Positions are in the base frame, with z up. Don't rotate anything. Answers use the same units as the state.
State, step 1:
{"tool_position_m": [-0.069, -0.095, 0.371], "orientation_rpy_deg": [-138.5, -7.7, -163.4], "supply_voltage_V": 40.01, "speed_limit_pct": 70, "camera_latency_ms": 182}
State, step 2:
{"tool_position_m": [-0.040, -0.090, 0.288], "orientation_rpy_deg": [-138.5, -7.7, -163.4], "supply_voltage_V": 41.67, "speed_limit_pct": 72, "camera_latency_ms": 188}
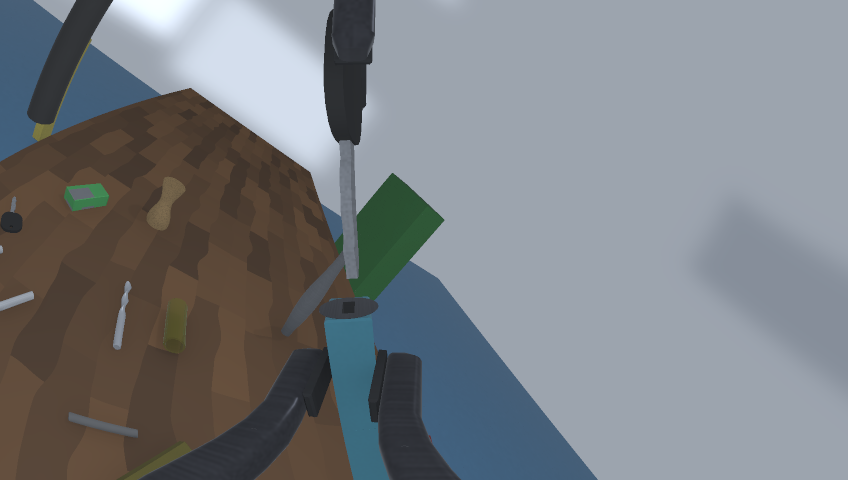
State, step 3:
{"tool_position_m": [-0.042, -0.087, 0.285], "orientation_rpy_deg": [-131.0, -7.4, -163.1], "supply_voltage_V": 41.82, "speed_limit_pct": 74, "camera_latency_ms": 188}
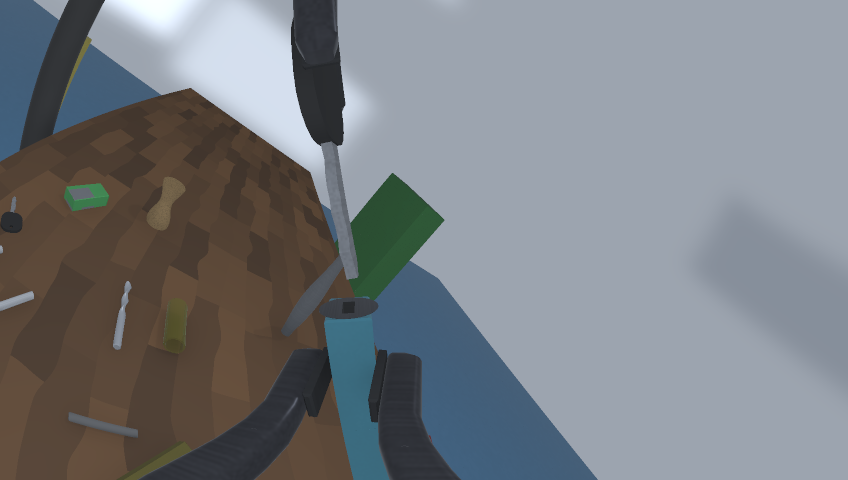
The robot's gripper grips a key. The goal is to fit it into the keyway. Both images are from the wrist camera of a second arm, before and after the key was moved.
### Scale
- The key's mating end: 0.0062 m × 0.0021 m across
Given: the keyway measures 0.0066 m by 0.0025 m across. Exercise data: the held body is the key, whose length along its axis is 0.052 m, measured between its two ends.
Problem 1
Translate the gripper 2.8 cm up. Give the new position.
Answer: [-0.042, -0.087, 0.313]

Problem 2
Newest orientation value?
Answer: [-131.0, -7.4, -163.1]

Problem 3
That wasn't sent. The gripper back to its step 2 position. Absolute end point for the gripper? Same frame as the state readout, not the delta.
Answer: [-0.040, -0.090, 0.288]
